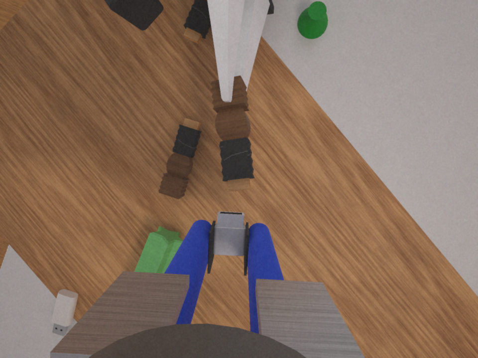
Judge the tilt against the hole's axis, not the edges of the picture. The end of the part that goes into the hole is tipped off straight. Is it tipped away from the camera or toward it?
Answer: toward

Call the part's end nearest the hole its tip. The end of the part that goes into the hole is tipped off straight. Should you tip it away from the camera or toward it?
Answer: away

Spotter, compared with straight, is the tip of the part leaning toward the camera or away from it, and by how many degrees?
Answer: Toward the camera, 9°

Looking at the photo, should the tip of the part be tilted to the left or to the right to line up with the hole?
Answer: To the left.

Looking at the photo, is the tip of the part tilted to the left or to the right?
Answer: To the right.

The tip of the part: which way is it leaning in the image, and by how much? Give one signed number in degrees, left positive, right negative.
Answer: -9°

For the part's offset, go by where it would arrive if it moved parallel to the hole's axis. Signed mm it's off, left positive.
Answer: -4.4 mm
